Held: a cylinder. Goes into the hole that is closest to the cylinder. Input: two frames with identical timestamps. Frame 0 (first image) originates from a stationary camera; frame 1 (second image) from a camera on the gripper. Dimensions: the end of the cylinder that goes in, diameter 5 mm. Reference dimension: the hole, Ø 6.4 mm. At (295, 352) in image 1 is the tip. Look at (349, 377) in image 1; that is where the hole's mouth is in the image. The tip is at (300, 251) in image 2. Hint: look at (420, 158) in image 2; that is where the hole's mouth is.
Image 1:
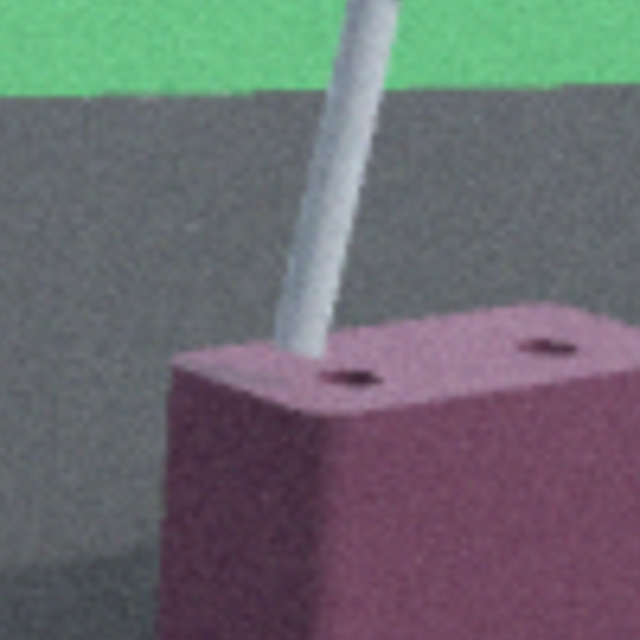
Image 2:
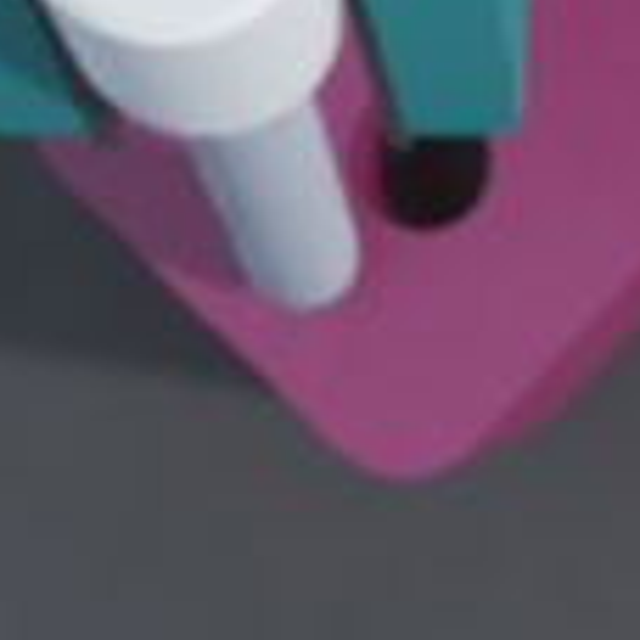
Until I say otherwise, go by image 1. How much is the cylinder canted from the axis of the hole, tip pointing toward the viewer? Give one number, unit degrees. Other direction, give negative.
12

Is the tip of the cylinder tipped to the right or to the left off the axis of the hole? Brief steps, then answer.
Tip at (295, 352)
30 mm back along its center line: (365, 42)
If it were straight, that would be at (313, 40)
The difference has a component of 51.3 px to the right
At about 10.69 px/mm, that's 51.3 / 10.69 = 4.8 mm
Its tail end leans asin(4.8 / 30) = 9° that way, so its tip points to the left
=> Left

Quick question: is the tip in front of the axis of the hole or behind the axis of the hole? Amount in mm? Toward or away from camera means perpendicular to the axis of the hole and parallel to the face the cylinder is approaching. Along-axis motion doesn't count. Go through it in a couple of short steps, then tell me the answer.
Tip at (295, 352), hole at (349, 377)
Gap along the axis ≈ 3.1 mm
Pushed straight in, it lands at (294, 384)
Its miss has a component of 9.4 px toward the viewer
Scale that way ≈ 2.59 px/mm
Offset = 9.4 / 2.59 = 3.6 mm
=> In front, 3.6 mm
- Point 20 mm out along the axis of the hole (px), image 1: (361, 173)
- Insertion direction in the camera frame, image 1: [-0.04, 0.97, 0.25]
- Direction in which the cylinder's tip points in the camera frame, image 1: [-0.21, 0.97, 0.06]
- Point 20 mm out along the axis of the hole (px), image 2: (328, 161)
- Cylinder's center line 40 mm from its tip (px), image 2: (214, 27)
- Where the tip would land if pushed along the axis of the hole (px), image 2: (315, 249)

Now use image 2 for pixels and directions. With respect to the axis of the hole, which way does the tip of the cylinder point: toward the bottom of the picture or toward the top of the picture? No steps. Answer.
Down

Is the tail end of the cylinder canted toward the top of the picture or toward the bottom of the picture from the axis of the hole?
Up
